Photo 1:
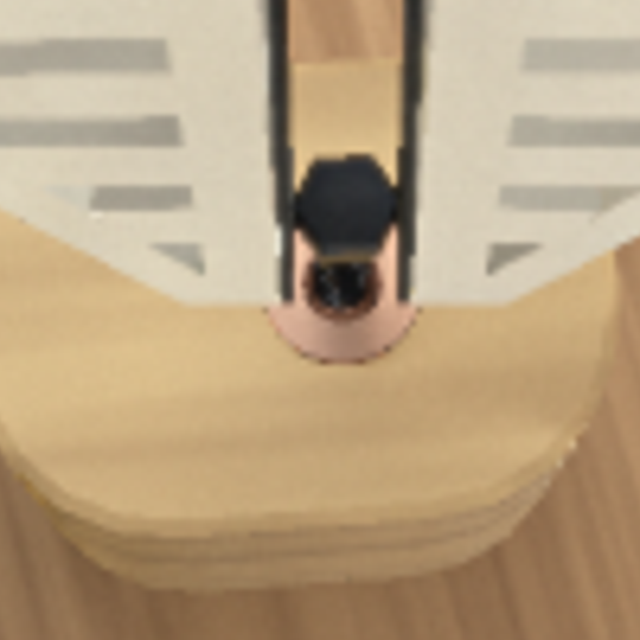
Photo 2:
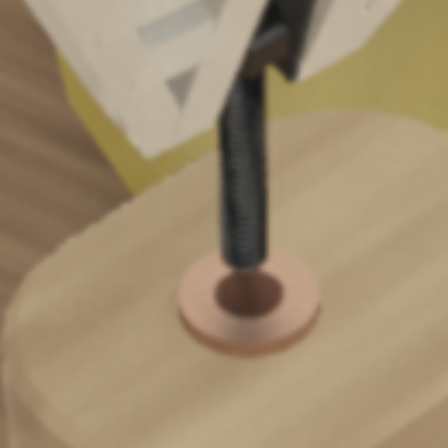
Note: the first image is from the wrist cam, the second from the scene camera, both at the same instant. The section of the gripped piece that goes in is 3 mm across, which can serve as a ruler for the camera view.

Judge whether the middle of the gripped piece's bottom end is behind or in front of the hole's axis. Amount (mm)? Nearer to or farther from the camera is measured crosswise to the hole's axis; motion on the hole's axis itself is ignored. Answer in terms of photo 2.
behind, 1 mm
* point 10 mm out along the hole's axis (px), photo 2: (247, 167)
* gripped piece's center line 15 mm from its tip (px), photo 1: (345, 218)
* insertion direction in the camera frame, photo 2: [0.03, 0.60, 0.80]
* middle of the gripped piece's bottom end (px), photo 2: (244, 256)
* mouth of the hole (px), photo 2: (248, 293)
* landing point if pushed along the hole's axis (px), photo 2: (244, 287)
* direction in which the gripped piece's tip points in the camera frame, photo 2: [0.03, 0.60, 0.80]
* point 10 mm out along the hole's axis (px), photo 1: (345, 241)
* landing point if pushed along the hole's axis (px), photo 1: (339, 294)
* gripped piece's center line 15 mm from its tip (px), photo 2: (241, 60)
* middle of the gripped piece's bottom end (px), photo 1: (340, 284)
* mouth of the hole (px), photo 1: (342, 283)
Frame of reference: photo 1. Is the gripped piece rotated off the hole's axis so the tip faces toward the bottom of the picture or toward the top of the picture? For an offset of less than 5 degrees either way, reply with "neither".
neither
